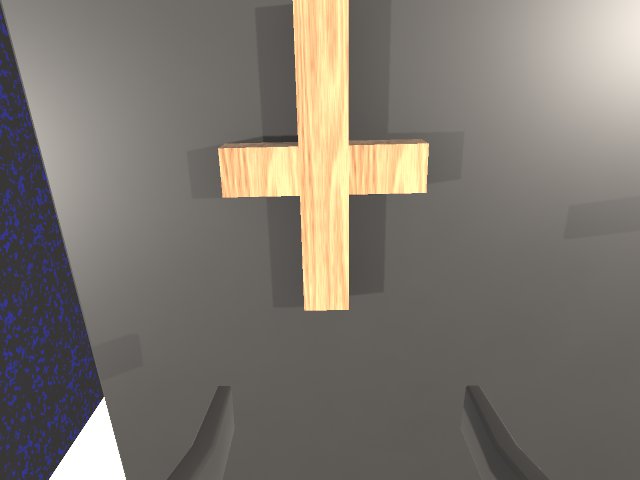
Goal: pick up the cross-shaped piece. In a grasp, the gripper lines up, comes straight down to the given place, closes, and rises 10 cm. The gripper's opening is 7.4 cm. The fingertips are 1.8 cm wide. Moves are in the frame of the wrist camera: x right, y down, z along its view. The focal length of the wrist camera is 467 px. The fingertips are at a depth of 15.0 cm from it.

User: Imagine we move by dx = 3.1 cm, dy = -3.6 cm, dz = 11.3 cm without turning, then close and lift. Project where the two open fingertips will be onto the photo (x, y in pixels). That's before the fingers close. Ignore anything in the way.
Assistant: [325, 271] and [456, 271]

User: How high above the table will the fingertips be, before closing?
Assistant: 1.0 cm

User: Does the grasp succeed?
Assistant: No

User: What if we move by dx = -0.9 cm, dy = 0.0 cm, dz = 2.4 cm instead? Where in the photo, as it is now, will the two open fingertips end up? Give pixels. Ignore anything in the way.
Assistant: [221, 385] and [419, 385]

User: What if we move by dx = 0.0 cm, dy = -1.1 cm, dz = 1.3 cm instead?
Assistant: [239, 365] and [452, 365]

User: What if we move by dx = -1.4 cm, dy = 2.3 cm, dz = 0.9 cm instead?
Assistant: [197, 466] and [413, 466]

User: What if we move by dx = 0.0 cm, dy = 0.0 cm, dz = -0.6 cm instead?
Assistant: [229, 415] and [468, 414]

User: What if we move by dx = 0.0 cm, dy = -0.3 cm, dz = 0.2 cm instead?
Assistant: [234, 397] and [461, 397]

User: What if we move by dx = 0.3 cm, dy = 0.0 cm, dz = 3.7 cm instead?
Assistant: [258, 375] and [443, 375]

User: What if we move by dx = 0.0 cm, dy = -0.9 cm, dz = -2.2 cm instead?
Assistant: [217, 404] and [488, 404]
